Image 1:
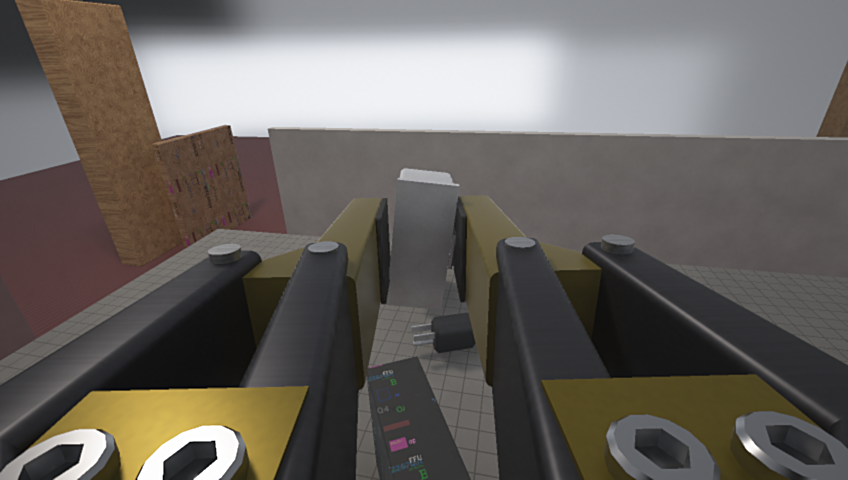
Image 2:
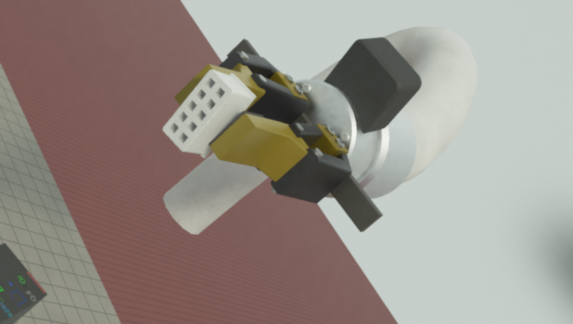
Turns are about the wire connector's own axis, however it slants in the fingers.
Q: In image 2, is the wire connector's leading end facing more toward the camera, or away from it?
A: Toward
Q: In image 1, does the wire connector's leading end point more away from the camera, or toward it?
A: Away
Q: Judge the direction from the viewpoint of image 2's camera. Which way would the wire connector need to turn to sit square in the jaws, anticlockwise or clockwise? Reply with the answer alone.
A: Clockwise
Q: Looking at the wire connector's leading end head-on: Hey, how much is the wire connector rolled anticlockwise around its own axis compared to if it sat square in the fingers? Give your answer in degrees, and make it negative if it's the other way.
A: +8
